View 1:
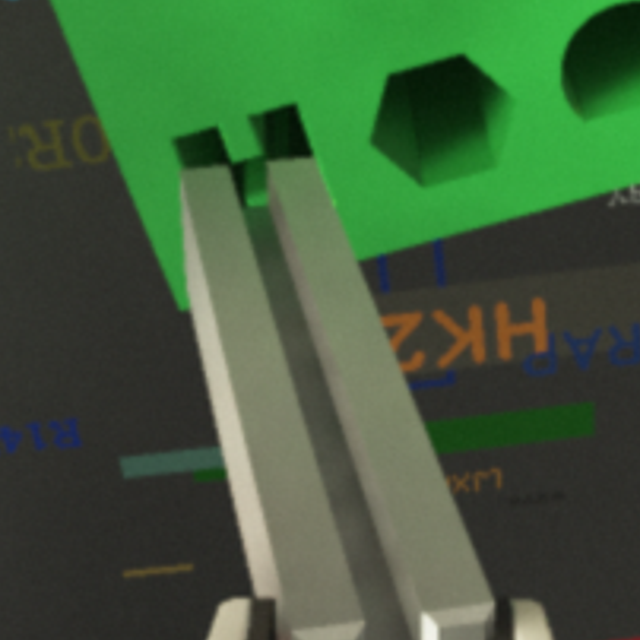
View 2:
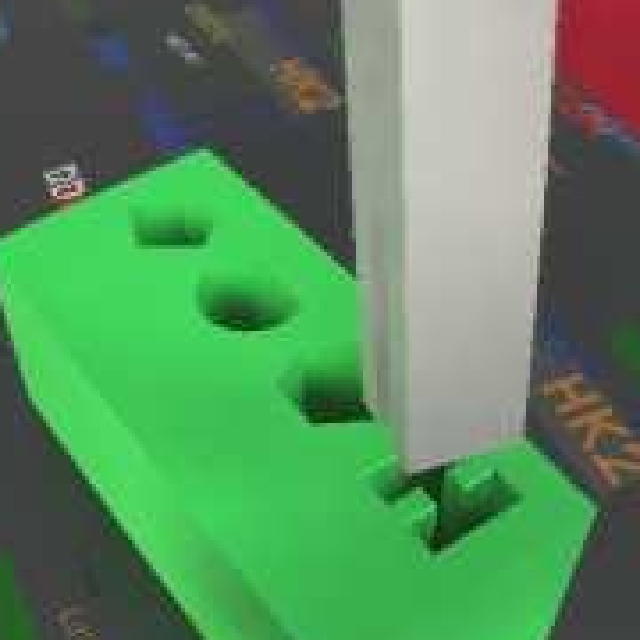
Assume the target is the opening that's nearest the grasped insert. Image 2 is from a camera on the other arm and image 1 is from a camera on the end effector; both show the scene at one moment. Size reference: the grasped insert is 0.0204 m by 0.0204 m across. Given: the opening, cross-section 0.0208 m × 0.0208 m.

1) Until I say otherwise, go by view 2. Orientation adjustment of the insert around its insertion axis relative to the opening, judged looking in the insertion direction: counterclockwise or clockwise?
counterclockwise

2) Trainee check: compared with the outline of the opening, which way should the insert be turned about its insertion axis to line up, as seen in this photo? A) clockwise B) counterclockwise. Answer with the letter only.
B

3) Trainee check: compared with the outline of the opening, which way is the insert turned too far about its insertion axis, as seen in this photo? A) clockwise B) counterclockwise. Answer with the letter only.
A

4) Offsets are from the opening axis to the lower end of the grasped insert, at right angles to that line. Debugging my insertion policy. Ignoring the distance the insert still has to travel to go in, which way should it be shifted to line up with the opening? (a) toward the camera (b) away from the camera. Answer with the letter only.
b

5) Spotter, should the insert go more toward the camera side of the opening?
No

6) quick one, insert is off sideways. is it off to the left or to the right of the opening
to the left

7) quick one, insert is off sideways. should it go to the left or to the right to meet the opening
to the right

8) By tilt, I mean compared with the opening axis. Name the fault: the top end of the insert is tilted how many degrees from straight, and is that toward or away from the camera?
7 degrees away from the camera

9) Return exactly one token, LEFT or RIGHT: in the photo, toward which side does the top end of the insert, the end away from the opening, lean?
LEFT

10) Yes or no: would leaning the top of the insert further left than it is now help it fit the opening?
no

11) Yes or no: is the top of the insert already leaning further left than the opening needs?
yes
